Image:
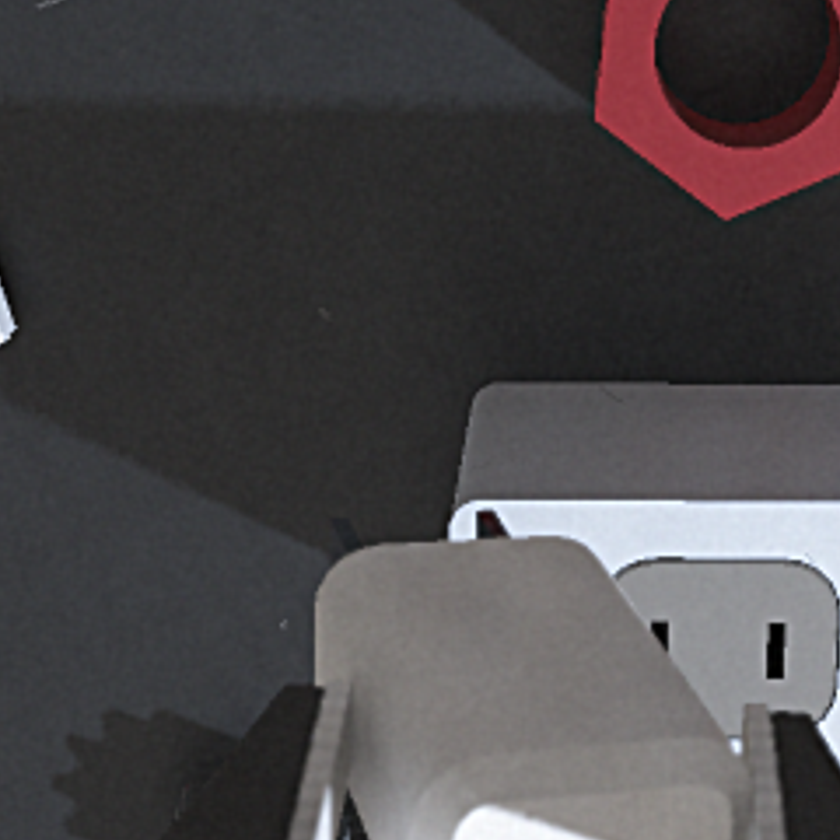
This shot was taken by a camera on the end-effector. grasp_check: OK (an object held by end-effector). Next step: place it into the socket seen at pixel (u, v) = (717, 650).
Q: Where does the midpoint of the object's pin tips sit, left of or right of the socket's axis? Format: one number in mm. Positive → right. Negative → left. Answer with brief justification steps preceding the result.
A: Tip at x=411, y=546, socket at x=717, y=650
Gap along the axis ≈ 43.7 mm
Pushed straight in, it lands at x=442, y=405
Its miss has a component of 279.4 px left
Scale that way ≈ 9.43 px/mm
Offset = 279.4 / 9.43 = 29.6 mm
So: -29.6
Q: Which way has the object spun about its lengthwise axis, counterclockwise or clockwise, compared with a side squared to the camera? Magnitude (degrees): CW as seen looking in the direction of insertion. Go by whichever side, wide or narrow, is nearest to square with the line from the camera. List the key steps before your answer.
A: Across its tip, its midline runs from x=329, y=550 to x=491, y=541
Square to the camera, that would run from x=338, y=585 to x=483, y=507
So it's rolled about 27° clockwise
So: 27° clockwise
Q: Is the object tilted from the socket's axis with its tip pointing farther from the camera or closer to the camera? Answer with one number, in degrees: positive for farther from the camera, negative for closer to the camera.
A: -4
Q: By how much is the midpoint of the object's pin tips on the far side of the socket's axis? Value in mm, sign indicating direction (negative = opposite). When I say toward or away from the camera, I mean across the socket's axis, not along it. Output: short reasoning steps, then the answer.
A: Tip at x=411, y=546, socket at x=717, y=650
Gap along the axis ≈ 43.7 mm
Pushed straight in, it lands at x=442, y=405
Its miss has a component of 238.7 px closer to the camera
Scale that way ≈ 8.94 px/mm
Offset = 238.7 / 8.94 = 26.7 mm
So: -26.7
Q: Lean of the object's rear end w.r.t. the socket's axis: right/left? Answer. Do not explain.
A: right
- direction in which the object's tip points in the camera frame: [-0.30, -0.45, 0.84]
